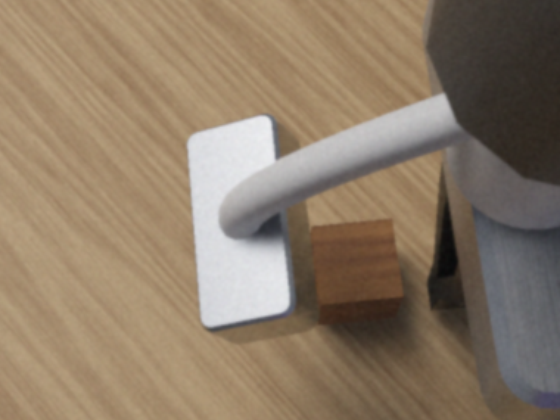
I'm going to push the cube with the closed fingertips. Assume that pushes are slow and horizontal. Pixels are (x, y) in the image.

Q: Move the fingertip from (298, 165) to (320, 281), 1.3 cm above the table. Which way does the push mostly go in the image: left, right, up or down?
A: down

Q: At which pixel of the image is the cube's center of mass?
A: (354, 272)

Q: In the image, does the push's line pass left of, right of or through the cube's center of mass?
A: Left of it

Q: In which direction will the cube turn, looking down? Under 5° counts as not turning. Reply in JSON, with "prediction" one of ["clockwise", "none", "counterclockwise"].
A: {"prediction": "counterclockwise"}
